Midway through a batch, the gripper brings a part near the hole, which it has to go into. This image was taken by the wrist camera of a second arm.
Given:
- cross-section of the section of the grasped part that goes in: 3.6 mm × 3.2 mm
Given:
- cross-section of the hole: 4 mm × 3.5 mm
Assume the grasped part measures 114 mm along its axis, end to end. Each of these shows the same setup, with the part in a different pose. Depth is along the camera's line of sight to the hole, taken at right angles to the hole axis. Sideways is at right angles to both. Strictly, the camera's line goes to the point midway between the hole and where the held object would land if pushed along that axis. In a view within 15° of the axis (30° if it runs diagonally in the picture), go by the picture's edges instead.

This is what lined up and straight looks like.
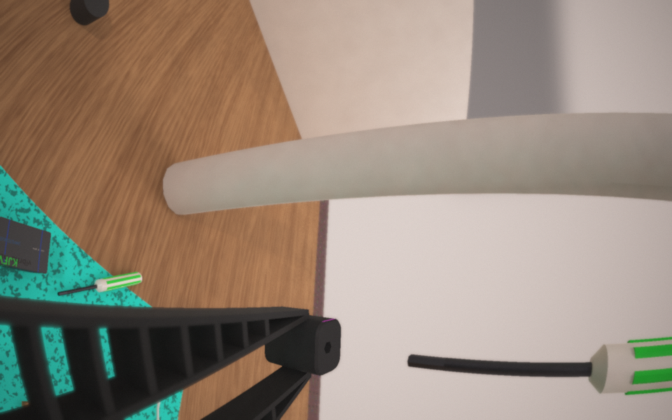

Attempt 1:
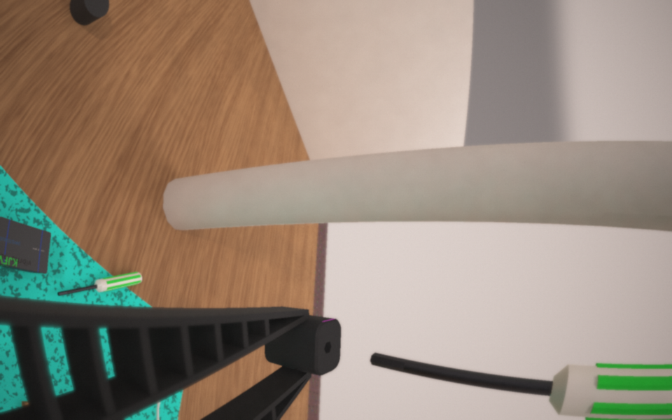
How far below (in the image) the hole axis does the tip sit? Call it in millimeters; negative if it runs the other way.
0.9
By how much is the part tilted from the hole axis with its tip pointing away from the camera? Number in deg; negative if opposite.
2
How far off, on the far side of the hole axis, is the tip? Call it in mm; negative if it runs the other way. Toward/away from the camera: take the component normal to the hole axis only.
-1.8
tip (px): (372, 358)
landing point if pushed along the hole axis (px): (324, 349)

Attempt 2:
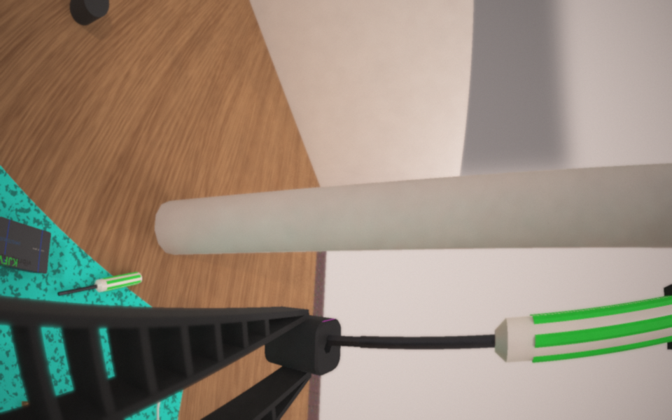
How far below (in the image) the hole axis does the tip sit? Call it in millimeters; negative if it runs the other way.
-2.3
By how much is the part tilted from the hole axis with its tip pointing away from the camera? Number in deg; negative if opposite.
-7
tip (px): (329, 340)
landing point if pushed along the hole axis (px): (327, 340)

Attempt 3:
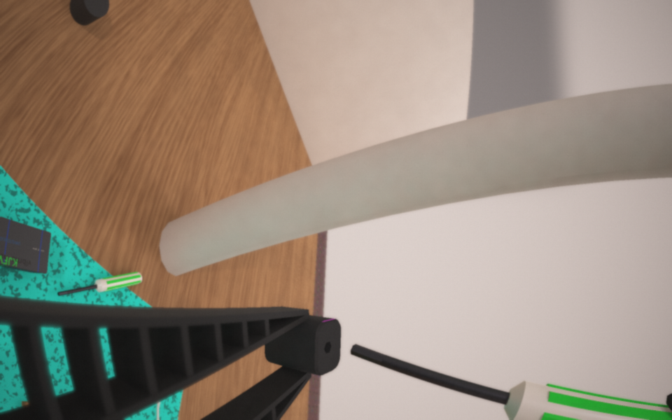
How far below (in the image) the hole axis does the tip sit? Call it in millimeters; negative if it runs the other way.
-0.9
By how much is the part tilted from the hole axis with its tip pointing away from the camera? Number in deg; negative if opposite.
-9
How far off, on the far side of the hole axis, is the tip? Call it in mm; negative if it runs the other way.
3.3
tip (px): (352, 348)
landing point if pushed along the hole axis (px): (333, 345)

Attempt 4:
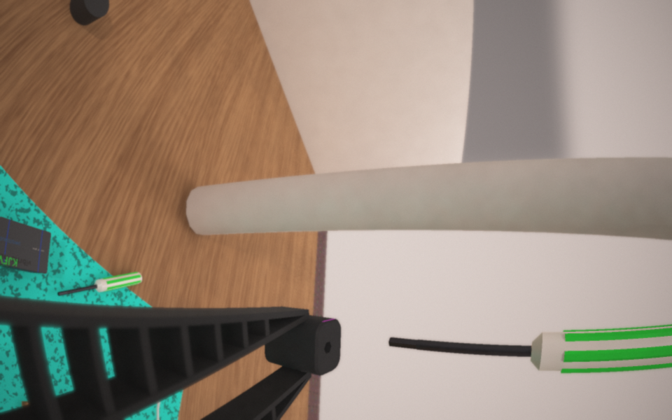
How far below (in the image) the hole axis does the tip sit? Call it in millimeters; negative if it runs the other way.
-5.0
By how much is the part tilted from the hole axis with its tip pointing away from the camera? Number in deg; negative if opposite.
0
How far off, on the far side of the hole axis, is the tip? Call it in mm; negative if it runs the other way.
22.8
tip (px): (390, 341)
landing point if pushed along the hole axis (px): (363, 338)

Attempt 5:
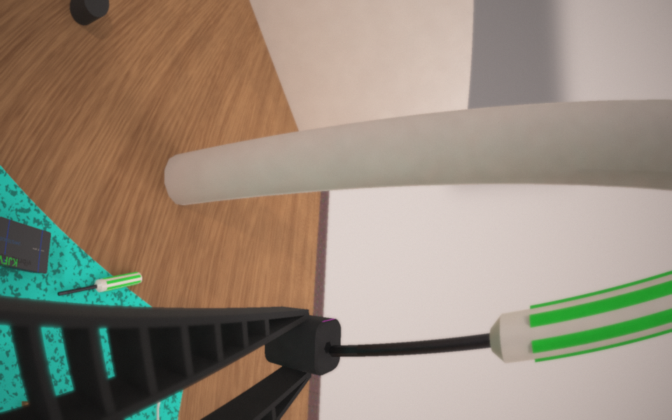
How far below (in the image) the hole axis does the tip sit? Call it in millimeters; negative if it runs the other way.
0.8
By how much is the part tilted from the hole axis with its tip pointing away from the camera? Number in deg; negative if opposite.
7
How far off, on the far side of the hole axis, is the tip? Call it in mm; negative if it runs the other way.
1.3
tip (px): (331, 351)
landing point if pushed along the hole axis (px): (329, 350)

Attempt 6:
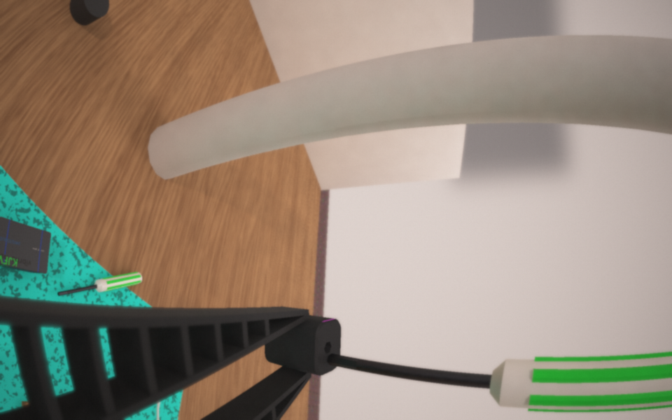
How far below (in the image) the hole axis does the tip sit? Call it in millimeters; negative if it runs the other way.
3.3
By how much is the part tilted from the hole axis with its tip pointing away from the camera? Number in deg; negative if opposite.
2
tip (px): (330, 359)
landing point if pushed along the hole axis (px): (327, 358)

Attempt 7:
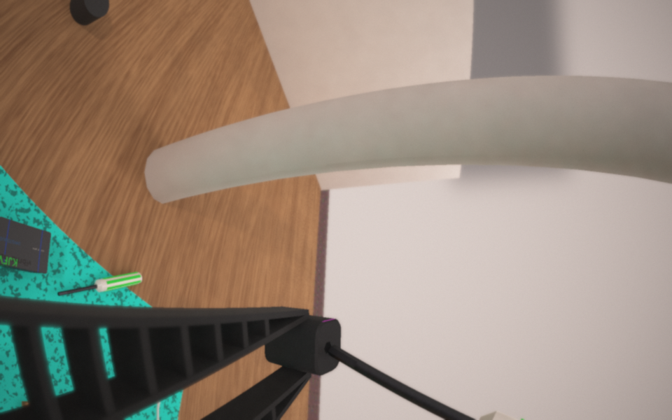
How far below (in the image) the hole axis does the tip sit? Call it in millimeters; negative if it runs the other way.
0.4
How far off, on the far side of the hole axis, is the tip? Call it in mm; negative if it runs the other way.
1.1
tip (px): (331, 349)
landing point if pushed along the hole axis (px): (329, 349)
